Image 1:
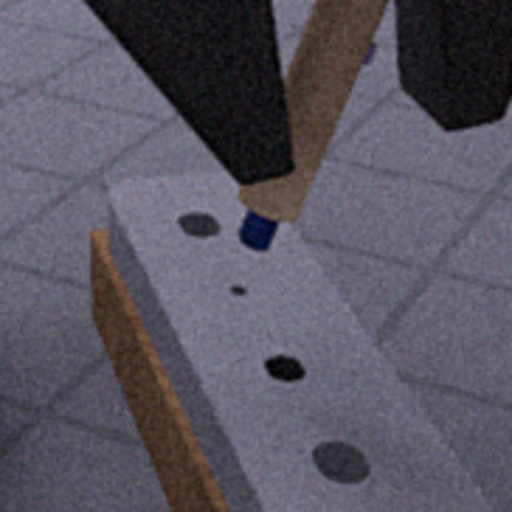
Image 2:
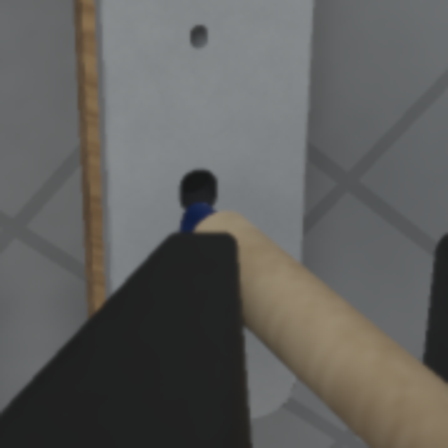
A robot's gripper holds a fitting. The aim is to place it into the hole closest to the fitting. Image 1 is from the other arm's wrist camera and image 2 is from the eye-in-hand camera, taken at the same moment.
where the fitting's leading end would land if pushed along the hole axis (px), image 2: x=170, y=157
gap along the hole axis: 15.7 mm
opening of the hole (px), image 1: x=284, y=368
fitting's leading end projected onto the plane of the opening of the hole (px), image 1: x=246, y=350
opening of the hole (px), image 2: x=198, y=191
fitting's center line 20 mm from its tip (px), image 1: x=314, y=93
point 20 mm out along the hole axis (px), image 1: x=295, y=226
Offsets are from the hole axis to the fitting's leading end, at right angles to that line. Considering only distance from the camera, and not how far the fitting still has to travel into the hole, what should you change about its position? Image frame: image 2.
Move it farther from the camera
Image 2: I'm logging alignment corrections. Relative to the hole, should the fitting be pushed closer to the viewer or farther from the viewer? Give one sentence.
It should be pushed farther from the viewer.
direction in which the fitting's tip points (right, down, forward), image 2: [-0.50, -0.32, 0.81]
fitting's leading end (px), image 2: x=194, y=224
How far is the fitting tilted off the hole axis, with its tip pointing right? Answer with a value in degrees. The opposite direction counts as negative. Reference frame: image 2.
-19
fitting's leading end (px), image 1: x=253, y=242
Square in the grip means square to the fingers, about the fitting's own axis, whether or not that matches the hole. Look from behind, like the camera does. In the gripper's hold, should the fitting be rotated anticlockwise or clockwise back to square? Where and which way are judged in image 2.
It should be rotated anticlockwise by 12 degrees.
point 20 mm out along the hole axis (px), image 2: x=234, y=284
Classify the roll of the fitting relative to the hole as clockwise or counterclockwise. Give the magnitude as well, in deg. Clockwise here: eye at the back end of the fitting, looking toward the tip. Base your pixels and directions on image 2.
12° clockwise
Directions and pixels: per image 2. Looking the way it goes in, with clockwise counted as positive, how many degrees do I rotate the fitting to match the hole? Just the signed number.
-12
